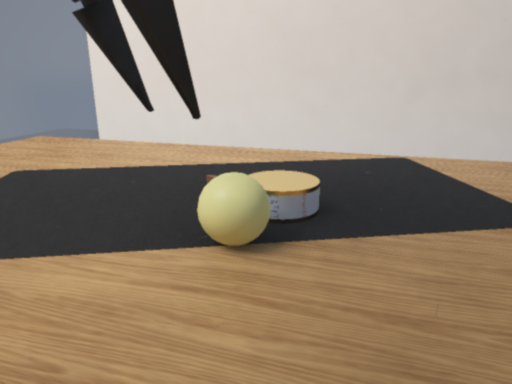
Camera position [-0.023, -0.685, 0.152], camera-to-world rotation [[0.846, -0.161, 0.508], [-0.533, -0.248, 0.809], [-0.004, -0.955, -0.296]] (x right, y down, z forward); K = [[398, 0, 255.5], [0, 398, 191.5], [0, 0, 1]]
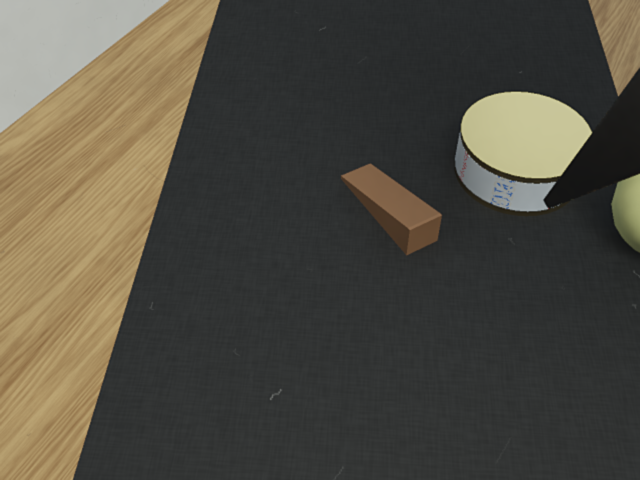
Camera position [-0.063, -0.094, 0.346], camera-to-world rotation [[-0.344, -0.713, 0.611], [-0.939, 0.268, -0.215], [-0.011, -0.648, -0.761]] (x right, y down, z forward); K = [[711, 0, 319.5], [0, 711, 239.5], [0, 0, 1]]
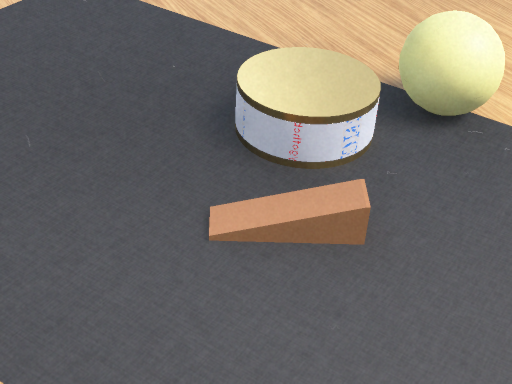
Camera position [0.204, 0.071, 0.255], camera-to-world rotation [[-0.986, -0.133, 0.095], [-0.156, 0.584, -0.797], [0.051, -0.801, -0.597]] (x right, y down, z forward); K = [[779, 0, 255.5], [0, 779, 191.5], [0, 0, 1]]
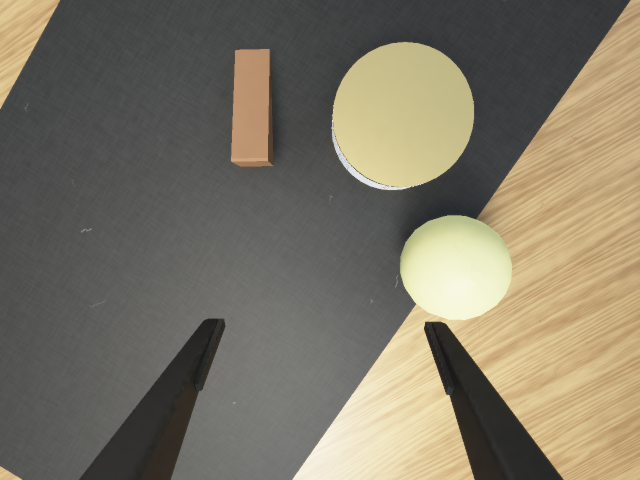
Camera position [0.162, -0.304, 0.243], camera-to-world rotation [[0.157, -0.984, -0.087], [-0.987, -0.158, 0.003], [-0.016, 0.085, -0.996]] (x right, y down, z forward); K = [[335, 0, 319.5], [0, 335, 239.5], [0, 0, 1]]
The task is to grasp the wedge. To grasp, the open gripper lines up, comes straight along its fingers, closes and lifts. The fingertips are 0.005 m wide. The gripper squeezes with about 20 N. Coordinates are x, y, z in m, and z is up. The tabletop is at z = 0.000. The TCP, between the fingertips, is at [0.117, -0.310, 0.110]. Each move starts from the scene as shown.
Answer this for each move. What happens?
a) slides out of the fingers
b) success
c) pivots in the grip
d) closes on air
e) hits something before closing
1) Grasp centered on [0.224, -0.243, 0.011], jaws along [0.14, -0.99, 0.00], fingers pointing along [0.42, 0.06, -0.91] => b
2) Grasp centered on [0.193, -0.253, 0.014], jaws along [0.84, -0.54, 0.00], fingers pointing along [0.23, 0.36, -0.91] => a
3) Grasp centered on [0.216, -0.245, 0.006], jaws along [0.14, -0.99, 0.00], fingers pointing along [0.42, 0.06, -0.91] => b
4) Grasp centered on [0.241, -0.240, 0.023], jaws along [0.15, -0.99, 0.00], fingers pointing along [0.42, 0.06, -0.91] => d
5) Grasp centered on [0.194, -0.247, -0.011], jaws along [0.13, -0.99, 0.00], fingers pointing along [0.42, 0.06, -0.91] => e
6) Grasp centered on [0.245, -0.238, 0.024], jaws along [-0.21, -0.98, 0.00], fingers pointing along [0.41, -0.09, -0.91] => d
